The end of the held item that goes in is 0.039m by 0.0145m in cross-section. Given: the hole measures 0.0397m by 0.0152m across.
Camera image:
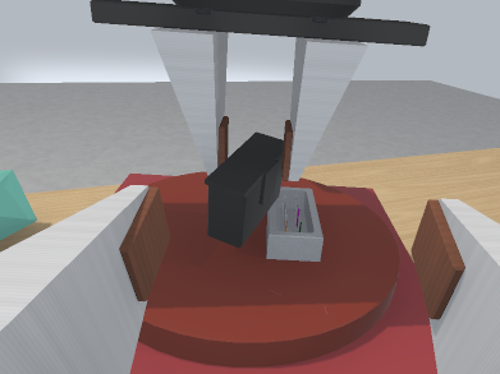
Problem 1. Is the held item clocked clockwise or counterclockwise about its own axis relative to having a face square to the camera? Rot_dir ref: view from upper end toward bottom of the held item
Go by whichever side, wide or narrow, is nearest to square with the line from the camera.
clockwise
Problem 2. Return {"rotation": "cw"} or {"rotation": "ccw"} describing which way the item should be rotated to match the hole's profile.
{"rotation": "ccw"}
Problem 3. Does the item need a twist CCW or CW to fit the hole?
It needs a 23° twist CCW.
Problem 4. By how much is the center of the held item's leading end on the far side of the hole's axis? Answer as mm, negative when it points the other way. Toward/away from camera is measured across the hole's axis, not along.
-14.6
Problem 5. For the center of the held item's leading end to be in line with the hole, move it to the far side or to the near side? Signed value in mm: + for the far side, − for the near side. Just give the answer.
14.6
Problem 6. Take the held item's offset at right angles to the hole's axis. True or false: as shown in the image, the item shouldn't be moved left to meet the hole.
True
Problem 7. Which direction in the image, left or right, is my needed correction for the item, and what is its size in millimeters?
Right, 19.8 mm
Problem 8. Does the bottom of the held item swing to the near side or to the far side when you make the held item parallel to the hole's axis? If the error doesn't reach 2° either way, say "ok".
near side
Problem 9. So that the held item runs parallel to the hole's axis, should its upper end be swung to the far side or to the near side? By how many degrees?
10° to the far side
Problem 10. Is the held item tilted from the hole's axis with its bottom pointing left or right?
left
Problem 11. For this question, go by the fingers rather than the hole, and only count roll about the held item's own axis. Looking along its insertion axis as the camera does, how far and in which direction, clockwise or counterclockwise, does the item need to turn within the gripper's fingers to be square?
It needs to turn 23° counterclockwise in the fingers.
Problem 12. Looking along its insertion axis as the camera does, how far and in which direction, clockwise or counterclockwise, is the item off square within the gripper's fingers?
It's 23° clockwise off square in the fingers.
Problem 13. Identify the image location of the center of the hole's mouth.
x=293, y=208
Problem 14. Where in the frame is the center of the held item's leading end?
x=245, y=213
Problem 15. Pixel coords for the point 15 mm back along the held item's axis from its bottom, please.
x=248, y=183
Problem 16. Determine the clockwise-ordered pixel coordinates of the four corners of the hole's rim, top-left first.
x=275, y=188, x=306, y=190, x=314, y=233, x=276, y=231
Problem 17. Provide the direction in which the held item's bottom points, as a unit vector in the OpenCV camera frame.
[-0.11, 0.78, 0.62]
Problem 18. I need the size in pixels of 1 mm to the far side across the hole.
1.0
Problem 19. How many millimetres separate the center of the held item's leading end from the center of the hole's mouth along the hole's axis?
3.8 mm
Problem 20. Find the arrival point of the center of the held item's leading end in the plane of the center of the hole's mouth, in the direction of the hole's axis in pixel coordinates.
x=245, y=221
